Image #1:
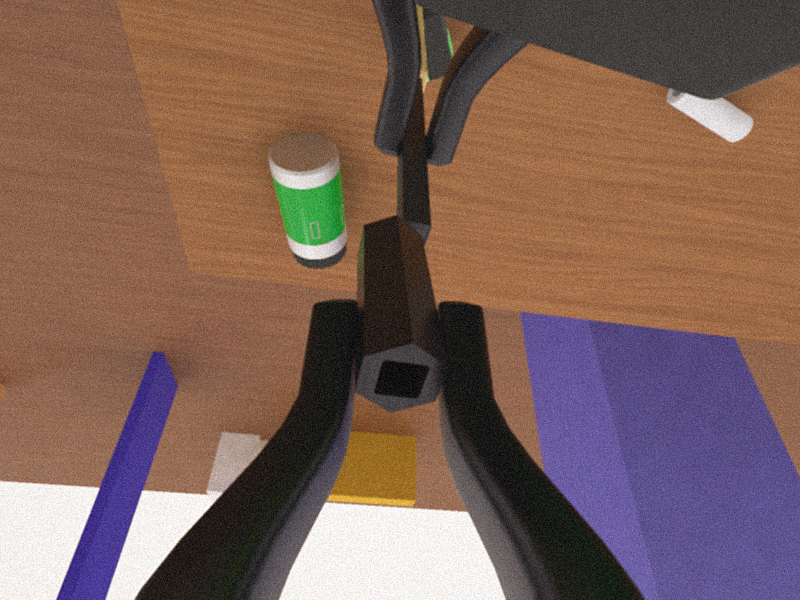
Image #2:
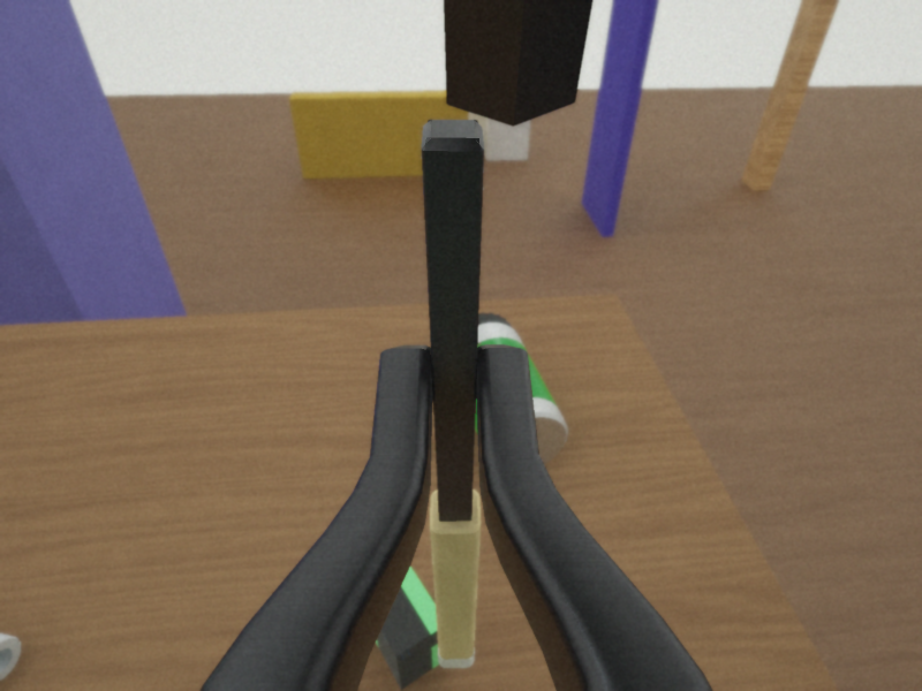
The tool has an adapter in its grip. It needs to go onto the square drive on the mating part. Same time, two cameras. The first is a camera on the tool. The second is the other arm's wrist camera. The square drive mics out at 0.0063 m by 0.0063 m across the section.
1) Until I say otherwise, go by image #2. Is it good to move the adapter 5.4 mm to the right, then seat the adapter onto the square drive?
Not yet. That move goes the wrong way. Swing the adapter's rear end 12° further from the camera, pivoting on its leading end. Move the adapter 5.4 mm to the left. Then push it straight on.
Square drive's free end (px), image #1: (413, 237)
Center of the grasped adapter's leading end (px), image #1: (389, 244)
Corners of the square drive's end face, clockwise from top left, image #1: (404, 225), (429, 230), (422, 248), (398, 244)
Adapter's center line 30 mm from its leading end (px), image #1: (397, 339)
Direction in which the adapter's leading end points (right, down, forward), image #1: [-0.07, -0.59, 0.80]
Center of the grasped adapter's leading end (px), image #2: (508, 85)
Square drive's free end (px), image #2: (452, 128)
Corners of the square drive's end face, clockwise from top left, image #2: (427, 118), (477, 118), (479, 139), (426, 139)
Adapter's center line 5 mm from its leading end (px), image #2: (511, 31)
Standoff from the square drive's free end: 4.5 mm
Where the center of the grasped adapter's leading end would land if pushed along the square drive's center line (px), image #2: (505, 131)
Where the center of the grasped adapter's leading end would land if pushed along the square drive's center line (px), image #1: (389, 230)
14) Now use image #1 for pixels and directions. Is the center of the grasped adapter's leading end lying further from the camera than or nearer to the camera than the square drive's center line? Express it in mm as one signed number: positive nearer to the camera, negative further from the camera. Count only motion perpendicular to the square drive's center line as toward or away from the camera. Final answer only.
1.9
